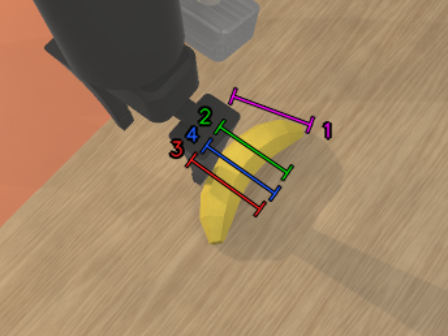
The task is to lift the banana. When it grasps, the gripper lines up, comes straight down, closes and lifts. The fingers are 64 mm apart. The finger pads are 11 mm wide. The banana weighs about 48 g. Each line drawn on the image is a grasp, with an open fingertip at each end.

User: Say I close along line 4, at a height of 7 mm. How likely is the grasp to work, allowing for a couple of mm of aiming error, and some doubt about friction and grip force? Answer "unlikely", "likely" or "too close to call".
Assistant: likely
